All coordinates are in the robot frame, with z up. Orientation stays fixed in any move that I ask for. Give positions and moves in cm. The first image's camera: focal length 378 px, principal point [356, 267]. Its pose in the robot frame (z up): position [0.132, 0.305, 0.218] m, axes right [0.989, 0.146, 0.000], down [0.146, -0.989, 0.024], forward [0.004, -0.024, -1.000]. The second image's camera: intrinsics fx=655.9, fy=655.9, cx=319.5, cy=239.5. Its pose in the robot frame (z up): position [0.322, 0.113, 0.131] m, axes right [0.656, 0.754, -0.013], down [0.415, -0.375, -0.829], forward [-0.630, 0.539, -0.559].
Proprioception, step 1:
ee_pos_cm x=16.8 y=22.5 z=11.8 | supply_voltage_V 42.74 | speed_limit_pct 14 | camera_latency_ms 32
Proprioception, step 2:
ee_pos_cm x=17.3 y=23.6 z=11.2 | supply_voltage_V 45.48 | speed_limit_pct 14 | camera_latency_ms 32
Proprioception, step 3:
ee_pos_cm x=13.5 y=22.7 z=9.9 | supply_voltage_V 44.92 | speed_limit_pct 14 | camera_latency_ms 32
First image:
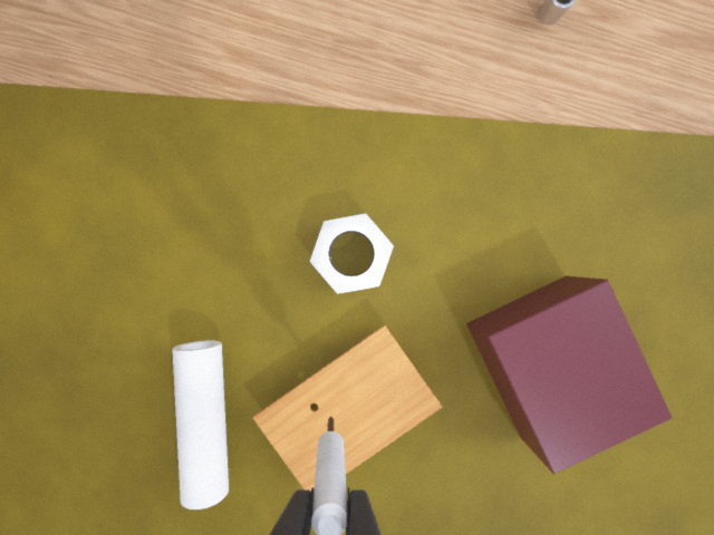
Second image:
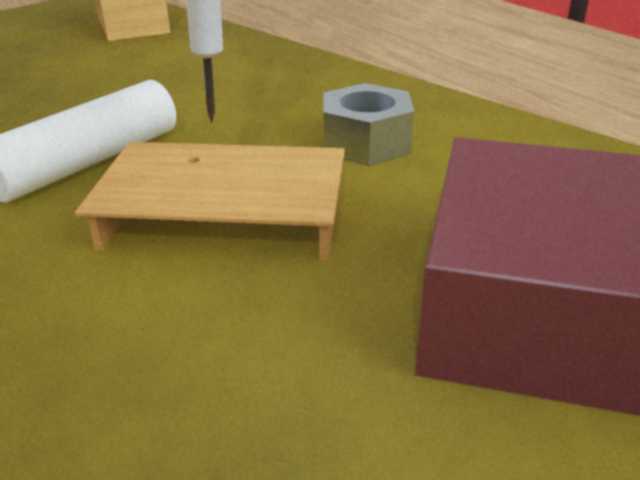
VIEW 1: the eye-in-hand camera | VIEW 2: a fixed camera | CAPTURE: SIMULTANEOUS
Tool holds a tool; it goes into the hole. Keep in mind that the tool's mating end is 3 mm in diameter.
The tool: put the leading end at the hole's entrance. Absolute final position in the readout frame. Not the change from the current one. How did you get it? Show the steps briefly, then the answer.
Now at x=13.5 y=22.7 z=9.9
Move by x=-1.0 y=-0.4 z=-1.7
x: 13.5 - 1.0 = 12.5
y: 22.7 - 0.4 = 22.3
z: 9.9 - 1.7 = 8.2
Answer: x=12.5 y=22.3 z=8.2
